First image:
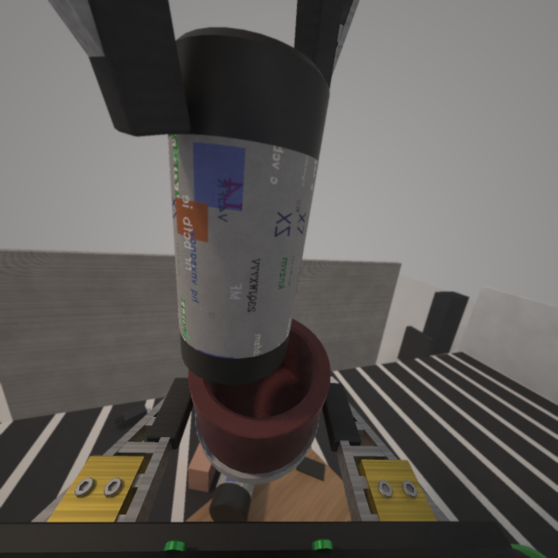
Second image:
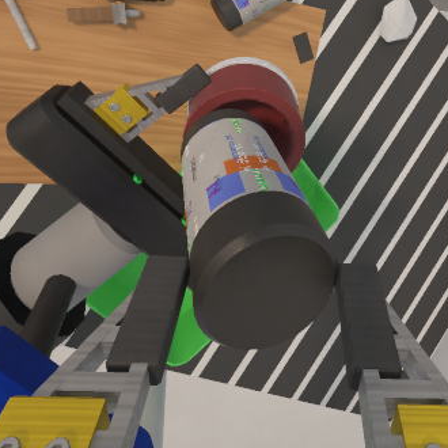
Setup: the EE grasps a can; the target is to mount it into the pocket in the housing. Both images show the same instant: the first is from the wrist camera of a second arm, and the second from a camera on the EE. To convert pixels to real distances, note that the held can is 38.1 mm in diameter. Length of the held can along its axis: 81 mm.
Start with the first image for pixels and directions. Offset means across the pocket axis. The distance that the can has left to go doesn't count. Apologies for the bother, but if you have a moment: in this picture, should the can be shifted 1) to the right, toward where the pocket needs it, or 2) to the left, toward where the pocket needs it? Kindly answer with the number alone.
1

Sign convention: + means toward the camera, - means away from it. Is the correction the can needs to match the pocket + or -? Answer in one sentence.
The correction is -.

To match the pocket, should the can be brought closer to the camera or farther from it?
Farther

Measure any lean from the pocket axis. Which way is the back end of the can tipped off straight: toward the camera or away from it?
The back end is tipped away from the camera.

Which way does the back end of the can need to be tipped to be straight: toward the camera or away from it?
The back end needs to be tipped toward the camera.

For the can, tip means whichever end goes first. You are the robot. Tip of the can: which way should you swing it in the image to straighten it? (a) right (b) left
a

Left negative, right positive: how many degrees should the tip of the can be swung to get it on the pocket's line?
3°

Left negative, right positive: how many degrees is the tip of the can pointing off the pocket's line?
-3°
